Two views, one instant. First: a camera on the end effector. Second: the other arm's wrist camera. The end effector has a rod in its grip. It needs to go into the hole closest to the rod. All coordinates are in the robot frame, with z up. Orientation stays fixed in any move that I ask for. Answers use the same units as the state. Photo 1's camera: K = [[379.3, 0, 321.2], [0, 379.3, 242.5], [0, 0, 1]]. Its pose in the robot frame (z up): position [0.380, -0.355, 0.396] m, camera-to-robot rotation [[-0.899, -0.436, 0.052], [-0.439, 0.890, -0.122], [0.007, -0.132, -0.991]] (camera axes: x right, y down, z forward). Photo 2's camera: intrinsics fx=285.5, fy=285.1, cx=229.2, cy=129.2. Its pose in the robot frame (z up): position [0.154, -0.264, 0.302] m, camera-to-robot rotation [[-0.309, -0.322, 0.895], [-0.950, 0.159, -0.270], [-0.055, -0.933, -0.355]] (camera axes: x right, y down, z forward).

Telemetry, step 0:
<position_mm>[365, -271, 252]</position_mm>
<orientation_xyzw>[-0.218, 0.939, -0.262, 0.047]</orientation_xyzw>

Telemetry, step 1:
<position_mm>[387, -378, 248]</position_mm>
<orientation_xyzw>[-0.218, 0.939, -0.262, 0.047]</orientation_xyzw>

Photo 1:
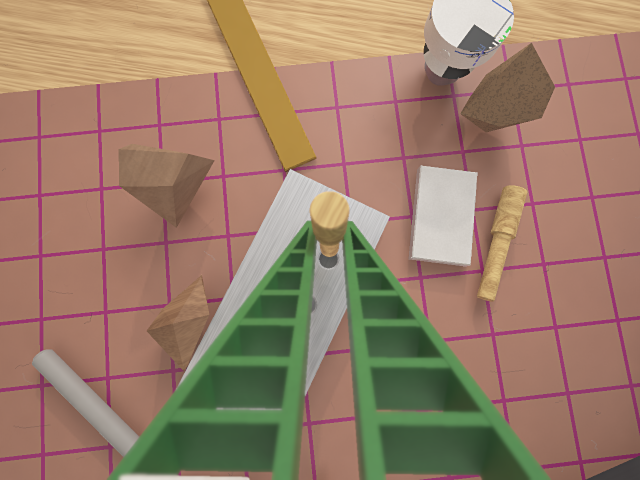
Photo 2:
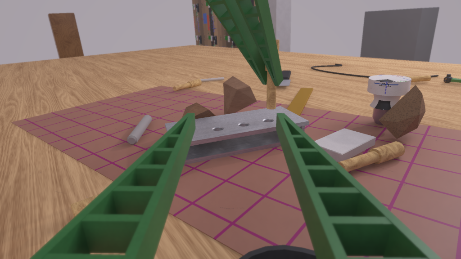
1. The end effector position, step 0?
[365, -271, 252]
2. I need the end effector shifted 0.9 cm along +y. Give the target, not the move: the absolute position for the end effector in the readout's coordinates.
[387, -369, 248]
